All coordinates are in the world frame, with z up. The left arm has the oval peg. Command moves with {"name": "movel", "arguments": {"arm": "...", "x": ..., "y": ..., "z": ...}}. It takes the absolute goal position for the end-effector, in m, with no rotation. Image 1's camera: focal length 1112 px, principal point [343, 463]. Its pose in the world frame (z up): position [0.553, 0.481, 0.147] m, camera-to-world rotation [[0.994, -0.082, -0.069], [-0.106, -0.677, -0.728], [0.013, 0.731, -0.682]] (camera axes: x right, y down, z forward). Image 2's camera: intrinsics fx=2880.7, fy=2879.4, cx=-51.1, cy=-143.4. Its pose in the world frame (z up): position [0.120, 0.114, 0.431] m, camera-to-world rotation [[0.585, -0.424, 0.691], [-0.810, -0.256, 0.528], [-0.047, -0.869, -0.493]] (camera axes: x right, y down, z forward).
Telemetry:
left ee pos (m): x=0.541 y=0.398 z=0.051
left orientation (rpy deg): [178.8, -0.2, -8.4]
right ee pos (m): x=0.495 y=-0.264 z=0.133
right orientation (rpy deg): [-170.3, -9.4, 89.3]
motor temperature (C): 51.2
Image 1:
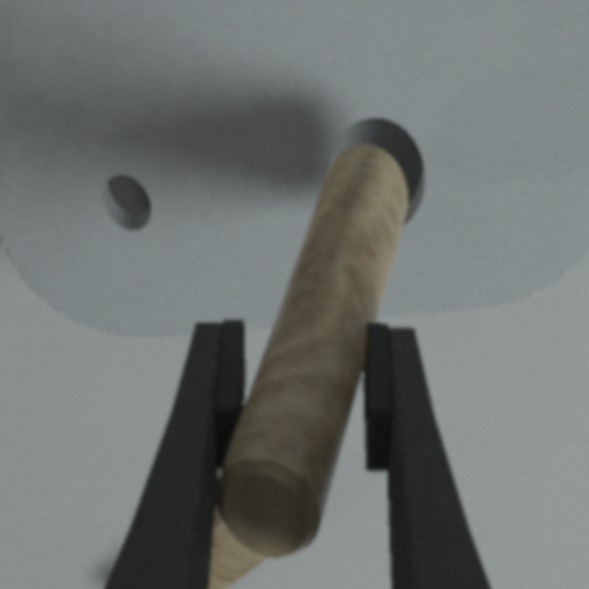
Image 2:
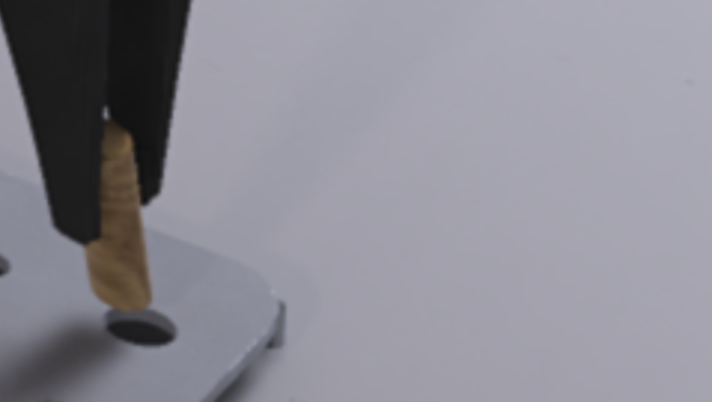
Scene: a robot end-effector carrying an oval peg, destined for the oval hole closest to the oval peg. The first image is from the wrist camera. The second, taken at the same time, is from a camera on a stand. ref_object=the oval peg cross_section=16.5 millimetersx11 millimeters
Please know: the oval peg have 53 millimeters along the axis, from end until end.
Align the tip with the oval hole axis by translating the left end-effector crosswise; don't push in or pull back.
{"name": "movel", "arguments": {"arm": "left", "x": 0.542, "y": 0.394, "z": 0.051}}
